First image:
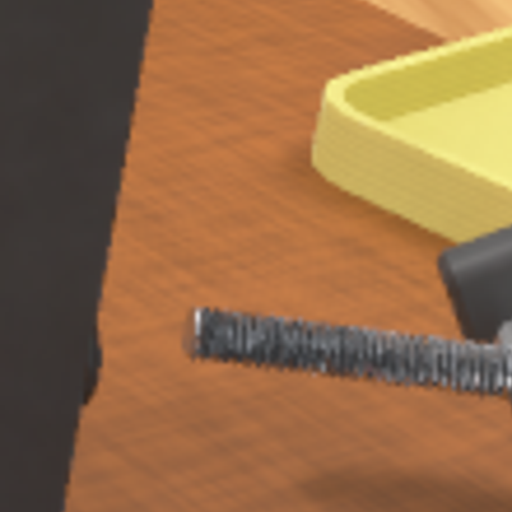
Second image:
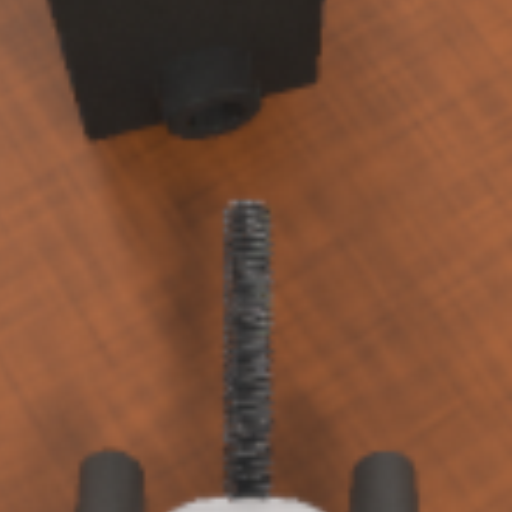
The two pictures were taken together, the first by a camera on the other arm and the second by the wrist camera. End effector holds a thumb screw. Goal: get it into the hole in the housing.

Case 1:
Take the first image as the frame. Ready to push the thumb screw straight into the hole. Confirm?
No. Tilt the thumb screw's back end 10° up in the image and 12° away from the camera, pivoting on its tip. Shift the thumb screw 1.2 mm down in the image. Then push it straight in.
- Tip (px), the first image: (189, 332)
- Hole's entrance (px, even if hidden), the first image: (78, 350)
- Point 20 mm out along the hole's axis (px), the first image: (251, 340)
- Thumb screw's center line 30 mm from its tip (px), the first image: (466, 367)
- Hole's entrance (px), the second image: (215, 117)
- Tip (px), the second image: (248, 207)
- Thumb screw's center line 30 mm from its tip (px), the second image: (247, 462)
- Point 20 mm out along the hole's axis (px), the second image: (260, 268)
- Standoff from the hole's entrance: 12.7 mm
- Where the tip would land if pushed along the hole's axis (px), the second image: (219, 112)
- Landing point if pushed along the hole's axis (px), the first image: (78, 338)

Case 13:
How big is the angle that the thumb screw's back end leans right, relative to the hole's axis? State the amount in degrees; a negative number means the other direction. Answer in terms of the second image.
-16
